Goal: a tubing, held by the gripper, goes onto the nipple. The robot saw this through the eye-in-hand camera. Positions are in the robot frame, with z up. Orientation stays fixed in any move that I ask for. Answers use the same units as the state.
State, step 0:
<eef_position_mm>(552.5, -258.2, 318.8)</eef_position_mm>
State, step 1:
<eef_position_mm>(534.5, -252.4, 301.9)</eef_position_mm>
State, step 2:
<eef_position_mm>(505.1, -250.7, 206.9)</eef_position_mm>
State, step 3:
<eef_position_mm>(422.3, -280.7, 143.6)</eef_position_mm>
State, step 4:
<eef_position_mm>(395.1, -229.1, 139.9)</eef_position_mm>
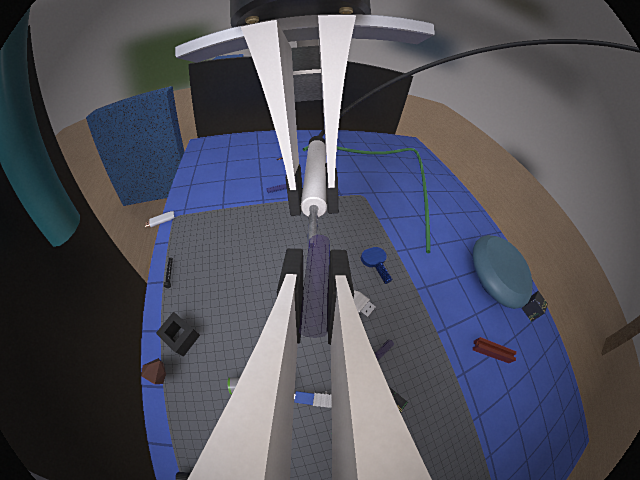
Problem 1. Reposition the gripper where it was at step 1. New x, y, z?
(534.5, -252.4, 301.9)
